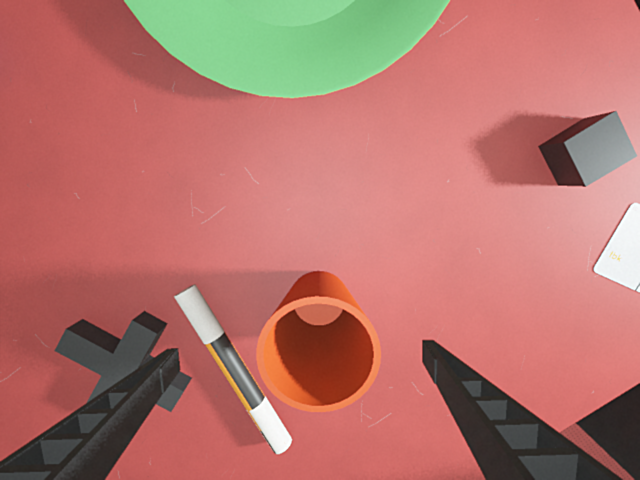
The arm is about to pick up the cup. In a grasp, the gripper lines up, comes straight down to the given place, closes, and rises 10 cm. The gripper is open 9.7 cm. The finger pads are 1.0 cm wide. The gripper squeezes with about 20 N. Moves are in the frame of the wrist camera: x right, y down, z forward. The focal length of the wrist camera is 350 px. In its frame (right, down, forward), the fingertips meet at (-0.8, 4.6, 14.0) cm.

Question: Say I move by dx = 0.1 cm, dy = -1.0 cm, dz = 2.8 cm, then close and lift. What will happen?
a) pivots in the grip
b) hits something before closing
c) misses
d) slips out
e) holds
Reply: c

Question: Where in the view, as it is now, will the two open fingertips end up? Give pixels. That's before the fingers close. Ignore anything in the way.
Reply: (204, 317) and (406, 310)

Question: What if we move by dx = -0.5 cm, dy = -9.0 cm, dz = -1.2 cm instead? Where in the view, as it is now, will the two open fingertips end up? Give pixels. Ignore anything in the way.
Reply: (152, 125) and (418, 115)

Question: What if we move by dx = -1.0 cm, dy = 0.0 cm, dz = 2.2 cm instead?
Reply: (176, 342) and (385, 335)
